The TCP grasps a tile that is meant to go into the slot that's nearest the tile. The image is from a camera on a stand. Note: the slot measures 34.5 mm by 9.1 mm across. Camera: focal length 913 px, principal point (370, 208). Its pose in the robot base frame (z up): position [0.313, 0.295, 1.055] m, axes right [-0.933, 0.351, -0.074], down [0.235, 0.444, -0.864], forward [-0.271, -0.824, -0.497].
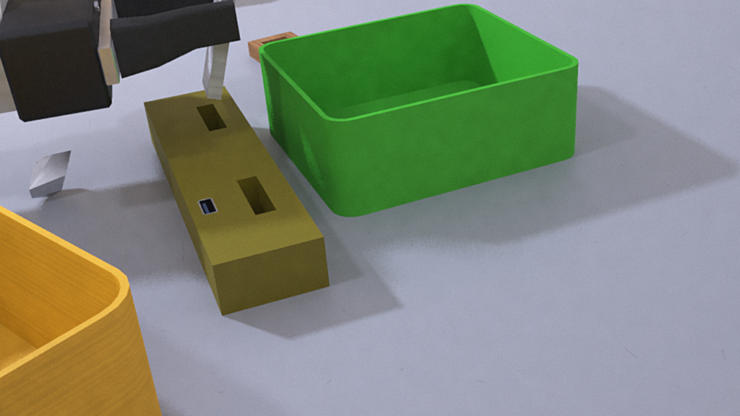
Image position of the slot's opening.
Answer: (211, 117)

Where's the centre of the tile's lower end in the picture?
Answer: (211, 90)

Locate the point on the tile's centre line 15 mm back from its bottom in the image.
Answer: (215, 62)

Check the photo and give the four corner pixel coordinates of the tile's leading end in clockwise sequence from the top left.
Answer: (202, 82), (215, 83), (220, 100), (207, 98)

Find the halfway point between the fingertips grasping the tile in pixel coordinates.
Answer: (231, 6)

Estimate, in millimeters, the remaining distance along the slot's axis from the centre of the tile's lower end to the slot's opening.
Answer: 14 mm

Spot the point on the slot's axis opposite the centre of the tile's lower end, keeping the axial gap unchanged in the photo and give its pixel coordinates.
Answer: (206, 91)

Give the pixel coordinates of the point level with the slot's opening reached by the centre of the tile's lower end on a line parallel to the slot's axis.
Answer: (215, 116)

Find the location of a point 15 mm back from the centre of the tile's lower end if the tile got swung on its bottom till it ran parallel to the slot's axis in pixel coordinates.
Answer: (206, 63)

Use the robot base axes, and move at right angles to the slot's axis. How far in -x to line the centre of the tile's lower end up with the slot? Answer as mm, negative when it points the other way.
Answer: -2

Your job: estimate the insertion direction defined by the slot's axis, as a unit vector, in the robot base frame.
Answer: [0.00, 0.00, -1.00]

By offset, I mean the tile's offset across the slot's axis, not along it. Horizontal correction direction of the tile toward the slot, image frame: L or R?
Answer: L

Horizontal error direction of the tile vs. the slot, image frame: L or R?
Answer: R

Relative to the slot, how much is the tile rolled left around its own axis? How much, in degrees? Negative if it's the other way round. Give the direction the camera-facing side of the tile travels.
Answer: 7

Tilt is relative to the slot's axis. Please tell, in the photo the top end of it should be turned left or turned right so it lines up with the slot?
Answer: left

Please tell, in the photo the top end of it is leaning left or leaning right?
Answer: right

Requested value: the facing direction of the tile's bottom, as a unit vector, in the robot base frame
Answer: [0.31, 0.07, -0.95]

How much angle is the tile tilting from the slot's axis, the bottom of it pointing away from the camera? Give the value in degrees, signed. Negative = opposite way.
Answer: -7
